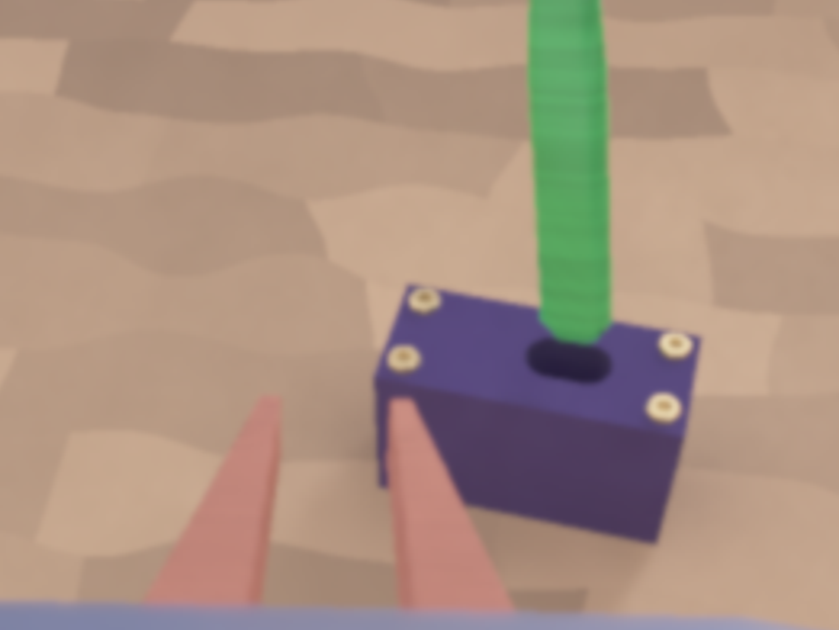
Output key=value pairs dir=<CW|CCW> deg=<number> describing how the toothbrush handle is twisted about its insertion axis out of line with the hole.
dir=CW deg=12
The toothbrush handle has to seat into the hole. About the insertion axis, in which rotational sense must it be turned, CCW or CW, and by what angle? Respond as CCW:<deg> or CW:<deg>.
CCW:12
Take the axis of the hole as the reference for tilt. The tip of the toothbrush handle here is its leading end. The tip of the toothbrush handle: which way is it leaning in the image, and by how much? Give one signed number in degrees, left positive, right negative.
-9°
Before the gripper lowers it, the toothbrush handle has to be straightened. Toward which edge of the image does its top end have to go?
Right
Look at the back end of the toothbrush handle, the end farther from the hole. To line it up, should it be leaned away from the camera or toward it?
Toward it
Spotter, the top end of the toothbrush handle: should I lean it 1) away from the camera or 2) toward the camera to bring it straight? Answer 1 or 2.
2
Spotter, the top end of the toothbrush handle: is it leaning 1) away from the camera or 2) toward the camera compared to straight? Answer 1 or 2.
1
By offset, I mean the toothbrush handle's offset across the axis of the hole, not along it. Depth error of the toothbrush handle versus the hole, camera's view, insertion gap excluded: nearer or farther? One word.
nearer
